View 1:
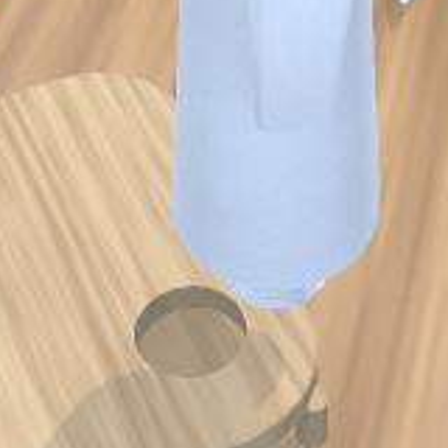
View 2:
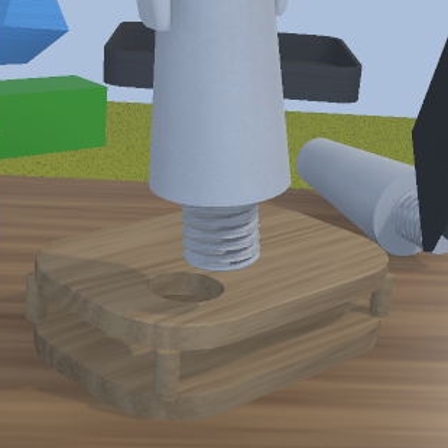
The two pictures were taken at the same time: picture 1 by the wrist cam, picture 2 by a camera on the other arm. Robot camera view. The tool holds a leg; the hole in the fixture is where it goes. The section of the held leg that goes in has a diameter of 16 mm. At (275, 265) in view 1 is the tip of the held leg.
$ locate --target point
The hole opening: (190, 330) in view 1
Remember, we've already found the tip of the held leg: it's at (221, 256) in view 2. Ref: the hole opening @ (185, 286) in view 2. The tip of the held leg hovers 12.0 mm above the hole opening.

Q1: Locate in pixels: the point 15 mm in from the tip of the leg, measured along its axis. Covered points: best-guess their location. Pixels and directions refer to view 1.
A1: (275, 206)
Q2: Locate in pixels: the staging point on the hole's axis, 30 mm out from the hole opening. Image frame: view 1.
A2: (173, 198)
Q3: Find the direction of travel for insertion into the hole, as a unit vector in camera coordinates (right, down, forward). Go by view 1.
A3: [0.02, 0.61, 0.79]
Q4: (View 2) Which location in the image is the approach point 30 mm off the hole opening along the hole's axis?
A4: (195, 153)
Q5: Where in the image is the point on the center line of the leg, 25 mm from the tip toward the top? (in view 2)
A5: (218, 138)
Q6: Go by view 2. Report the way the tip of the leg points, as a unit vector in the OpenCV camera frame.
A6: [0.03, 0.92, 0.40]
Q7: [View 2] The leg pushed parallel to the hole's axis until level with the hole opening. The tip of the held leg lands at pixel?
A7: (217, 310)
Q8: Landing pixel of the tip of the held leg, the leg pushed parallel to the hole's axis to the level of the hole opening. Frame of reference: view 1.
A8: (277, 314)
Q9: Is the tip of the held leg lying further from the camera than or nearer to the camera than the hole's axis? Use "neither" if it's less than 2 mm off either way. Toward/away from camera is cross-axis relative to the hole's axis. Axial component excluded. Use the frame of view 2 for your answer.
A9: Nearer
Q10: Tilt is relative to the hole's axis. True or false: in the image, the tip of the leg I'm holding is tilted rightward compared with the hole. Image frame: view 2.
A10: True
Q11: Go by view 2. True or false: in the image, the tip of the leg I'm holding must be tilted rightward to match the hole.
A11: False
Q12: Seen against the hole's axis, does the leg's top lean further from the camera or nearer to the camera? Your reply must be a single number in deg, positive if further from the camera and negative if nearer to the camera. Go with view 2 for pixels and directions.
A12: -3.2
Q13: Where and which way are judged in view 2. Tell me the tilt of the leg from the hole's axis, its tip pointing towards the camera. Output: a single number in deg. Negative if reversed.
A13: -3.2
